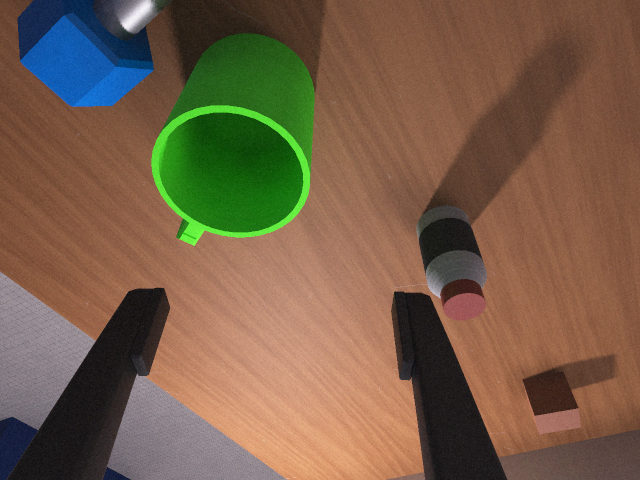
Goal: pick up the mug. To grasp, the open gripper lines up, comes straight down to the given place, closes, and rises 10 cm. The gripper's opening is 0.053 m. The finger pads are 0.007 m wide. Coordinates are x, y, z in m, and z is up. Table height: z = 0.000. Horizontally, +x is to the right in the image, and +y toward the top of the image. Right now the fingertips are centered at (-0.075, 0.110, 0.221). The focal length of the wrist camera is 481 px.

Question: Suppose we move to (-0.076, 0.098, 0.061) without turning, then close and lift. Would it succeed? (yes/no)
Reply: no

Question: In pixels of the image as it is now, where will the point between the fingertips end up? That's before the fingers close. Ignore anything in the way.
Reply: (303, 74)

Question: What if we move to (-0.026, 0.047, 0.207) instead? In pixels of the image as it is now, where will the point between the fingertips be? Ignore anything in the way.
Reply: (435, 391)

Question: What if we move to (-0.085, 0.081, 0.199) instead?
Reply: (259, 307)

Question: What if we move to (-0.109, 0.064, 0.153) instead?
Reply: (214, 246)

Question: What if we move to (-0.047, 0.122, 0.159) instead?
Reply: (381, 127)

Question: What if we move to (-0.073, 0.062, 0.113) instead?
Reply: (306, 193)

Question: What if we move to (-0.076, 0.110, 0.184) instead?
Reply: (285, 202)

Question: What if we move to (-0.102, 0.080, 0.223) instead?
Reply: (187, 376)

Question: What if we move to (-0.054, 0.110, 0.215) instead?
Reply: (369, 280)
